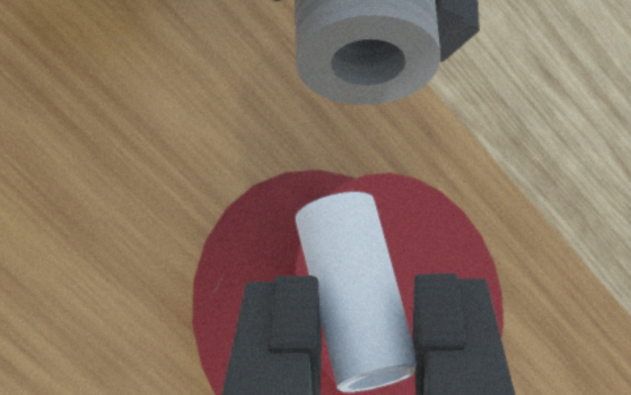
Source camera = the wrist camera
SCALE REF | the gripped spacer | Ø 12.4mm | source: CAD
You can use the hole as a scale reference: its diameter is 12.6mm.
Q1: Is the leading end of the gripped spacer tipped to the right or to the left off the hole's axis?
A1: left

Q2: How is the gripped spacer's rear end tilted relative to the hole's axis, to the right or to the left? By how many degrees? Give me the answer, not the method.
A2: 11.2° right

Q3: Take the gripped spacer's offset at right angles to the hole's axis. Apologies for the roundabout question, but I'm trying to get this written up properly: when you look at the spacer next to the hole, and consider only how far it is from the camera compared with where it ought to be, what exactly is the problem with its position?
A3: It's too close to the camera

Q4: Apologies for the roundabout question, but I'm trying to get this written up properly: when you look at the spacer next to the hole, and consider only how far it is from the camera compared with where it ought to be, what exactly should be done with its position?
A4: Move it farther from the camera

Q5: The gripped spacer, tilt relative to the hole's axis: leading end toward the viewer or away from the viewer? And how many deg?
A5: 7.5° toward

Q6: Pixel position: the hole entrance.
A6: (368, 63)

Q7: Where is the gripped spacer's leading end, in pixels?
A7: (334, 210)

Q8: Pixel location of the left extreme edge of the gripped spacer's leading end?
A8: (295, 219)

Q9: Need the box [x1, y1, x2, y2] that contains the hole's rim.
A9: [331, 39, 405, 85]

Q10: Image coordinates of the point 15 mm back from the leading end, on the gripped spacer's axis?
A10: (358, 301)

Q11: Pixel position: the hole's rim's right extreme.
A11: (405, 61)

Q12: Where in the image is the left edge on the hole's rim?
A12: (330, 65)

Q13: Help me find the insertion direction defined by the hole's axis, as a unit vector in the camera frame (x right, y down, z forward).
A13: [-0.05, -0.91, 0.40]

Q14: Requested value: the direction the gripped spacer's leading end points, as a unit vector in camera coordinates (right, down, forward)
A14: [-0.25, -0.93, 0.27]

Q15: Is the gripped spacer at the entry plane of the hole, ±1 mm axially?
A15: no
